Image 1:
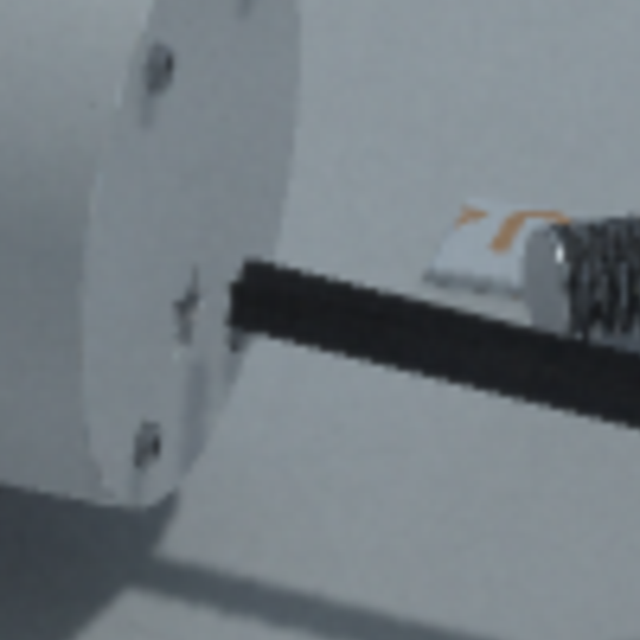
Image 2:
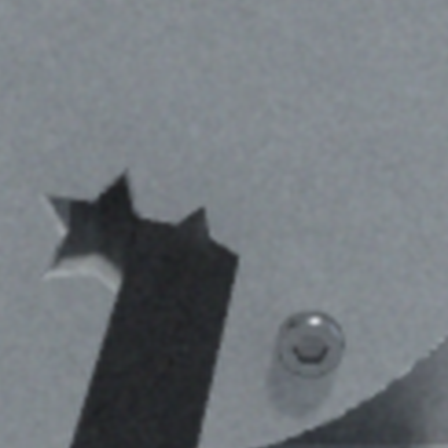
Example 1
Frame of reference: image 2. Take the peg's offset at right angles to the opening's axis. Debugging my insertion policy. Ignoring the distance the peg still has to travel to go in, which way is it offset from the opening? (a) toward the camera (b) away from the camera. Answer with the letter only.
a
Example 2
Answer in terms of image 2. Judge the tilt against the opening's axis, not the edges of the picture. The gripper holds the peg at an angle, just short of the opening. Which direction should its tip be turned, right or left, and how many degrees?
Left, 5 degrees
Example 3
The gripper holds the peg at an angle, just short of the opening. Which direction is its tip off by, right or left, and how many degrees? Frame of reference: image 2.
Right, 5 degrees
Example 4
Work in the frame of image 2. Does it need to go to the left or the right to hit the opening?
left
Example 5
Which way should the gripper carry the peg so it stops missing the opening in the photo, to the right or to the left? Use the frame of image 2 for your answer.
It should carry it to the left.
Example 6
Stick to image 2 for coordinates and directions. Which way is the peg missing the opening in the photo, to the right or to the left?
It's missing it to the right.
